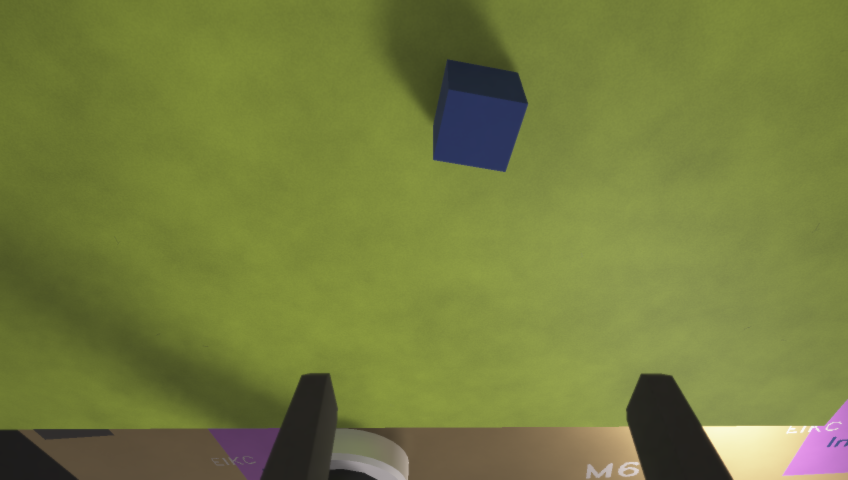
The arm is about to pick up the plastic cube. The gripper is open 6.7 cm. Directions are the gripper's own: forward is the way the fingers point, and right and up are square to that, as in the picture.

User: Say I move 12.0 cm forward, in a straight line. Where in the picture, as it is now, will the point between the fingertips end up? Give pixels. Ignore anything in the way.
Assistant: (461, 135)

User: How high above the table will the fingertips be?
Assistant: -0.6 cm

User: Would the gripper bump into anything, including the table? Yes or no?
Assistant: Yes

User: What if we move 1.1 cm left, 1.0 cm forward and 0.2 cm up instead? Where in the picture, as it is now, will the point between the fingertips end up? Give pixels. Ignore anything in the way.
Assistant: (431, 349)

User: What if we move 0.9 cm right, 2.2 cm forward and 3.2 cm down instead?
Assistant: (503, 389)

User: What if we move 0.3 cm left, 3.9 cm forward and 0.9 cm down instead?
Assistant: (461, 296)

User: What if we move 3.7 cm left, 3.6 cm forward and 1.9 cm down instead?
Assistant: (349, 326)

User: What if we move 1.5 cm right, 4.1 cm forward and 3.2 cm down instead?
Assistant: (515, 339)

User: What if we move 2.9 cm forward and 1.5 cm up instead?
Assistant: (475, 256)

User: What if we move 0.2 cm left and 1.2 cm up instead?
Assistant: (475, 359)

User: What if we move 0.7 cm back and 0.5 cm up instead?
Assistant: (485, 409)
